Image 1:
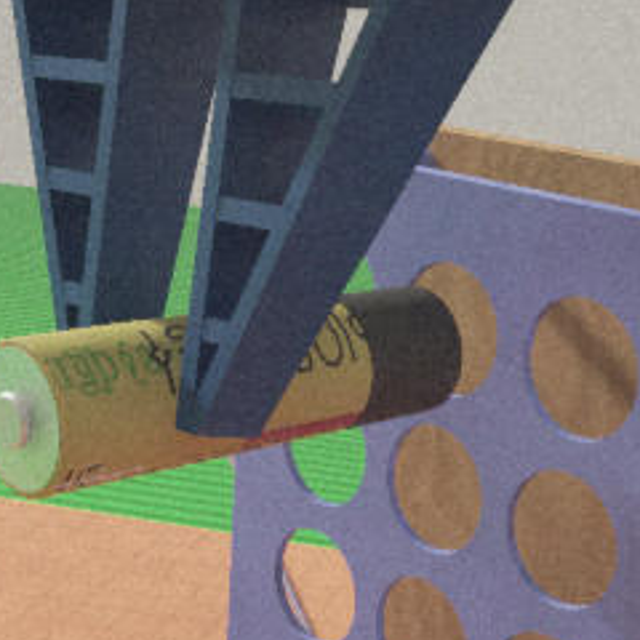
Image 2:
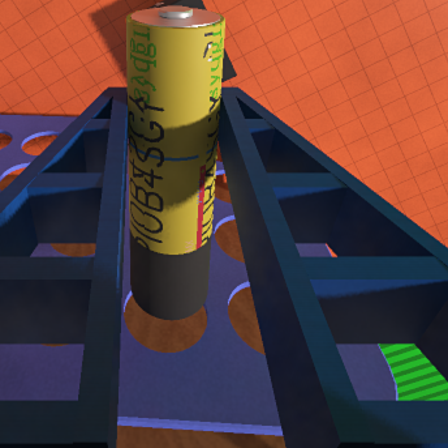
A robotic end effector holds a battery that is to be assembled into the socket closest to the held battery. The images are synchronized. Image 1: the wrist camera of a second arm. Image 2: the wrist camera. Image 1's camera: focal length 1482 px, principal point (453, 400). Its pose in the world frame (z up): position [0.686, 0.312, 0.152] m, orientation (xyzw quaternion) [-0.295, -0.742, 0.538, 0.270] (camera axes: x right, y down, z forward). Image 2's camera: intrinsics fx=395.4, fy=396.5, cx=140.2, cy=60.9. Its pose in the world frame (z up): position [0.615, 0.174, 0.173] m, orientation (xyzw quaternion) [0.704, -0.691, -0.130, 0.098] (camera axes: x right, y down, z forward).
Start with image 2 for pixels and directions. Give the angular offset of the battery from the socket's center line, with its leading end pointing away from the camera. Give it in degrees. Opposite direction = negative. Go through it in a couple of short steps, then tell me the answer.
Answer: If it were straight, the battery would be seen about 42° from end-on
It's seen about 42° from end-on
Its back end leans 42 - 42 = 0°
=> 0
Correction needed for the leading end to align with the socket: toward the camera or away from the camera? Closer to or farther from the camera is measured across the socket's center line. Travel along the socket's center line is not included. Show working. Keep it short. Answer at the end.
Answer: Image 2: leading end at (168, 285), socket at (165, 310)
Image 1: leading end at (416, 348), socket at (446, 329)
Let g be the gap along the axis, d the offset away from image 2's camera, and s the offset to the right in image 2
s ≈ 0.6 mm
In image 2 it looks 5.1 mm out along the axis: 0.63 g + 0.77 d = 5.1
In image 1 it looks 1.9 mm across the axis (down is positive): 0.93 d - 0.38 s = 1.9
Solving: g = 5.3 mm, d = 2.3 mm
=> toward
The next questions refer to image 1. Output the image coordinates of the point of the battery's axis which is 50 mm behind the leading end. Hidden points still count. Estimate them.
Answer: (128, 399)
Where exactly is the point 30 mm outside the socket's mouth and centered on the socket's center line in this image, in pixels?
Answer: (289, 355)
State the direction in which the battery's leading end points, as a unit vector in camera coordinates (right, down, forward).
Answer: [0.67, -0.15, 0.73]
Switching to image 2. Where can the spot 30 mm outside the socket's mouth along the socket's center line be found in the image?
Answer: (169, 204)
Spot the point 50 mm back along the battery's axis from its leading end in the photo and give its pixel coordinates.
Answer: (173, 90)
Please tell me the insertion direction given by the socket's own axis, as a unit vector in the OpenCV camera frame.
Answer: [-0.01, 0.95, 0.32]
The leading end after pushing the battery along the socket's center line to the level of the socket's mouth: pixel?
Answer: (168, 302)
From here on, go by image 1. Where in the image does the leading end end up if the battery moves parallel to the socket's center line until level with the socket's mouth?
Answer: (441, 343)
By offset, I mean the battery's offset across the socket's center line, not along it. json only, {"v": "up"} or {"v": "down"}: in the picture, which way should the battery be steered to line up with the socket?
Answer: {"v": "up"}
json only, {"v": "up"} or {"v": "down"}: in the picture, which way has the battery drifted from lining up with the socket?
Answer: {"v": "down"}
